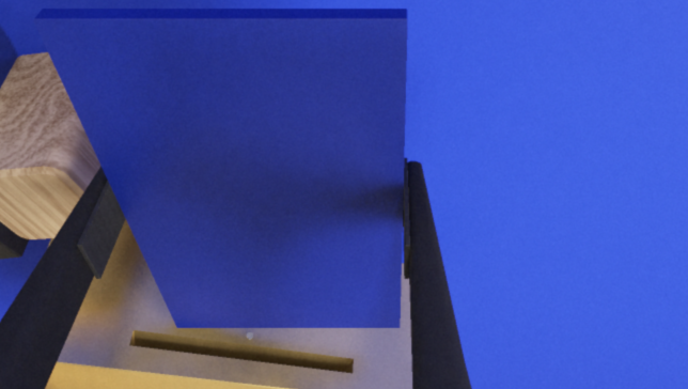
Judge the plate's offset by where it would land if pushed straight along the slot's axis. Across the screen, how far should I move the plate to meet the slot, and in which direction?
8 mm to the left
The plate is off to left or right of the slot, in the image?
Right
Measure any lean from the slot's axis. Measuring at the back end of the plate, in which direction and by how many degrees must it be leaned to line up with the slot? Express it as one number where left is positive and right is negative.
-19°
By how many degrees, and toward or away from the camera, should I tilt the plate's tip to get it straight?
6 degrees, away from the camera.
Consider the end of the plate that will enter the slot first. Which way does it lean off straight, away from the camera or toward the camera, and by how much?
Toward the camera, 6°
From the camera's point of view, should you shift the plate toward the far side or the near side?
The near side
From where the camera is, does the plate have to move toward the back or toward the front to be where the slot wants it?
front
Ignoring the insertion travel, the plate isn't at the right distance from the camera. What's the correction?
Bring it closer to the camera.
